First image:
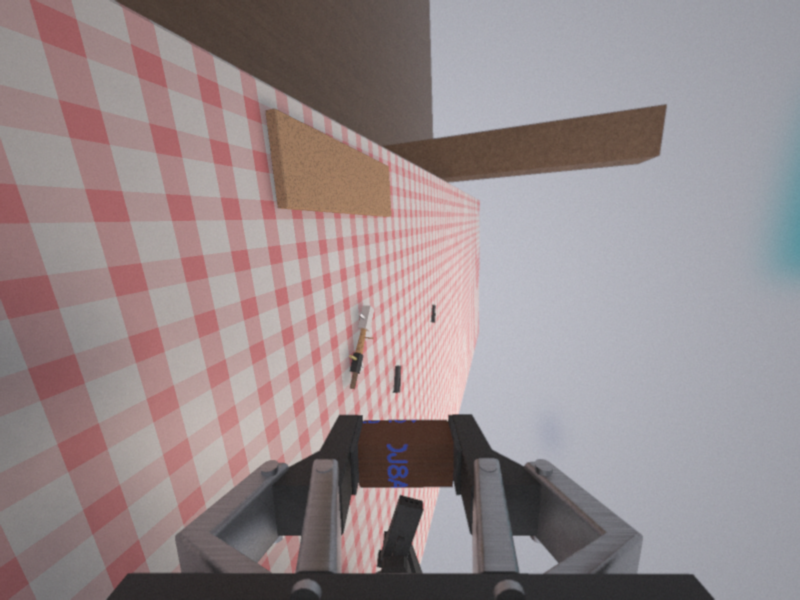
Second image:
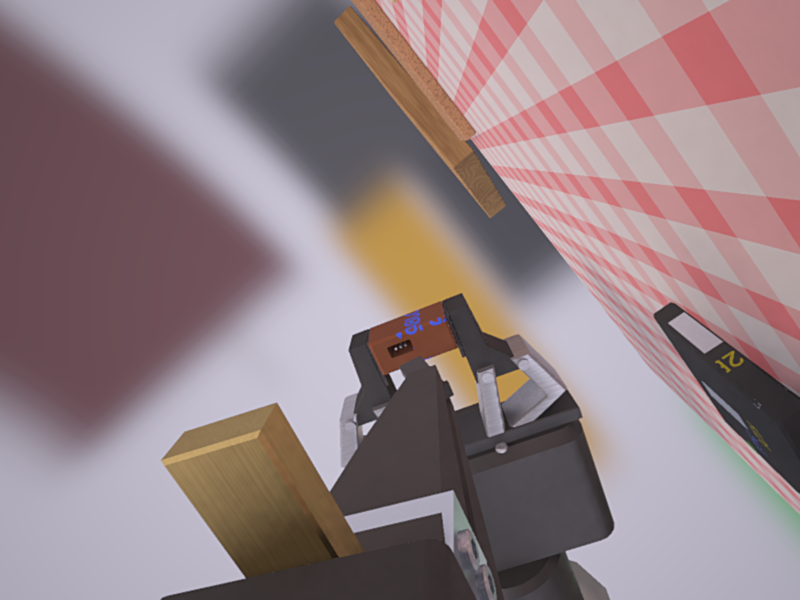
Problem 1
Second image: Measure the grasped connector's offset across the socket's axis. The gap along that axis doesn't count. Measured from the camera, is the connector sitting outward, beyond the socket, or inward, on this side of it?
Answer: Outward

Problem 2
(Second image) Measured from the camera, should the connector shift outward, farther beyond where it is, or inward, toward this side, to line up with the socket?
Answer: Inward

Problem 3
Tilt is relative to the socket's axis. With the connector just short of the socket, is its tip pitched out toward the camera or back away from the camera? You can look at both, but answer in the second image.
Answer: Back away from the camera

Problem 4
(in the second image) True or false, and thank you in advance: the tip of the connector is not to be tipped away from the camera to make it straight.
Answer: True

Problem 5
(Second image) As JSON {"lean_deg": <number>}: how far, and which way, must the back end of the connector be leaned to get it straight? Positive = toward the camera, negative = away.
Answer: {"lean_deg": -6}

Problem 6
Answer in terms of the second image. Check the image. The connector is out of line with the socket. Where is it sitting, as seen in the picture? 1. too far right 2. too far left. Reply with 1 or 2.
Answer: 1

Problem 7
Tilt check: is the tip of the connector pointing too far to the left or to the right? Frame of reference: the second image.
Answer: left

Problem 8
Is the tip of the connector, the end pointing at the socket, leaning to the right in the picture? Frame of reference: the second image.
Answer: No

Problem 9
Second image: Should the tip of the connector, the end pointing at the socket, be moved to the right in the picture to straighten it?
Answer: Yes
